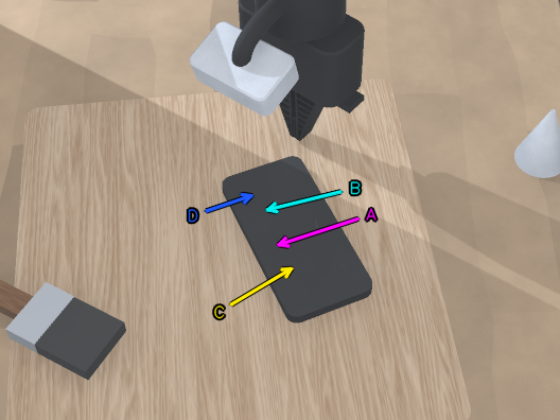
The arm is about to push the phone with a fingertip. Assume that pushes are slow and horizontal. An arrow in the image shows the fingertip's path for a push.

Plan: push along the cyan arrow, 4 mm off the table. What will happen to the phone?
It slides, and turns counterclockwise by about 35° (seen from above).
